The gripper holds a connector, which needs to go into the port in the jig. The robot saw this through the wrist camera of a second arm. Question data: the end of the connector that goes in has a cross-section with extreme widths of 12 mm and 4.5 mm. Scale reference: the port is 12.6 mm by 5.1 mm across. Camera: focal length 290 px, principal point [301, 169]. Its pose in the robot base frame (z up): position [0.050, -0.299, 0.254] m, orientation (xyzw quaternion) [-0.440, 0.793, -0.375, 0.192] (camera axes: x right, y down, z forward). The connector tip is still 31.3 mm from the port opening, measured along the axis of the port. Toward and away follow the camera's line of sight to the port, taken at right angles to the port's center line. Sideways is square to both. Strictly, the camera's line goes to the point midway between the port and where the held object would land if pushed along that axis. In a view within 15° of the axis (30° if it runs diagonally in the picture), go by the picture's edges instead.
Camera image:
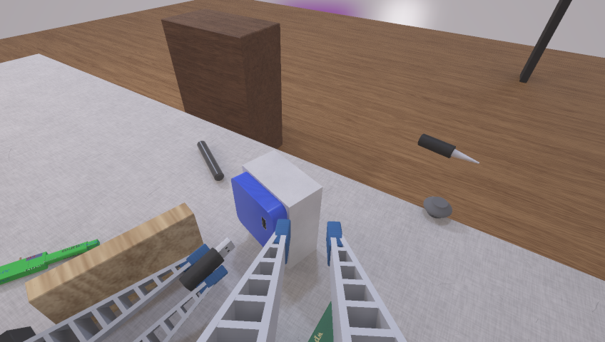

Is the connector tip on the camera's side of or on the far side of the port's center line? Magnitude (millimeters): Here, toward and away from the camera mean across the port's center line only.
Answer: Unclear from this view: probably between 14 mm to the camera's side and 4 mm to the camera's side. I'd look again from closer, or from another side.

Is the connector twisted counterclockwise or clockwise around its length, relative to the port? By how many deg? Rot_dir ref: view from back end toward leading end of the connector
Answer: Hard to tell from this view: somewhere between 7° clockwise and 22° counterclockwise. I'd look again from closer, or from another side.

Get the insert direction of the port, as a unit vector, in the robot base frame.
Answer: [0.15, -0.99, 0.00]

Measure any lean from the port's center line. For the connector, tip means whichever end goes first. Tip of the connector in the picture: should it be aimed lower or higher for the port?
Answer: lower

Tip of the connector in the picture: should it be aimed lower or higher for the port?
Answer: lower

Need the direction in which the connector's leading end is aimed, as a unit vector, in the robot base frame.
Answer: [0.24, -0.94, 0.23]

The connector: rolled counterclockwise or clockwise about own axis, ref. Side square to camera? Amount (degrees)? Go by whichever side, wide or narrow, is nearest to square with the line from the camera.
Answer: Unclear from this view: probably between 15° counterclockwise and 44° counterclockwise. I'd look again from closer, or from another side.

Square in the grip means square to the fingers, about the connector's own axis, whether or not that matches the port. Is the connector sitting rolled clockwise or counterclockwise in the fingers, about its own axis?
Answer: counterclockwise

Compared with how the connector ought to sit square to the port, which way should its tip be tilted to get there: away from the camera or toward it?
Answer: Away from the camera

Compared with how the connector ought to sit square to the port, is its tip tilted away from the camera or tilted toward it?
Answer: Toward it
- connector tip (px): [231, 242]
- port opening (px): [263, 223]
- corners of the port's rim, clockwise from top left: [261, 216], [265, 220], [266, 229], [262, 226]
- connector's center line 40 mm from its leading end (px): [186, 283]
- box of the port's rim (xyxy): [261, 216, 266, 229]
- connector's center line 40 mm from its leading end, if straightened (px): [179, 274]
